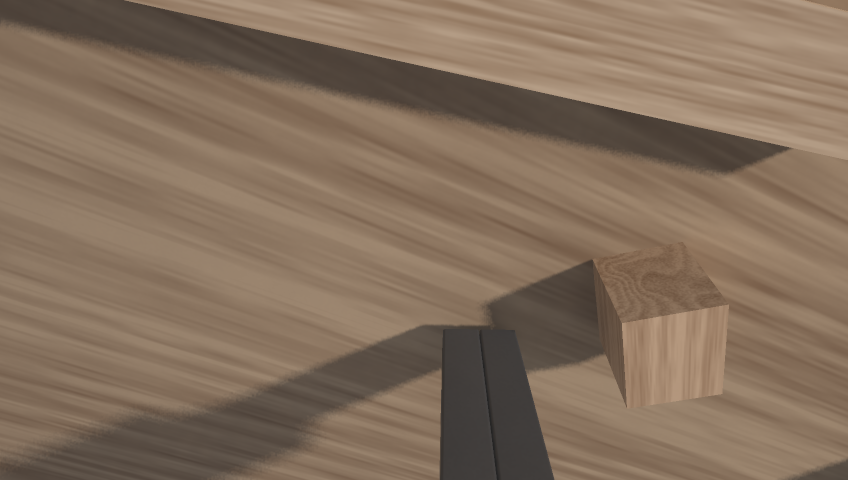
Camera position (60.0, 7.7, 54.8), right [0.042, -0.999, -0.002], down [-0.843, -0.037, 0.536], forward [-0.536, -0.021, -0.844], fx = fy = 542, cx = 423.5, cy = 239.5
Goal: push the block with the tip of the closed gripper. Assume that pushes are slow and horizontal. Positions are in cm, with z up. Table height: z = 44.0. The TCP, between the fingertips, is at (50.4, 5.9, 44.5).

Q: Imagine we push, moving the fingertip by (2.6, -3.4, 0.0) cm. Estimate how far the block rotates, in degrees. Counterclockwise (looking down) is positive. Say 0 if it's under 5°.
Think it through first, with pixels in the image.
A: The push goes from (478, 342) to (635, 265).
In the image, it goes mostly right.
The center of mass is at (655, 324). Projected to the push's height, it's at (645, 306).
The push's line passes above the center of mass.
Pushing right, above the center of mass, turns it clockwise.
Answer: -51
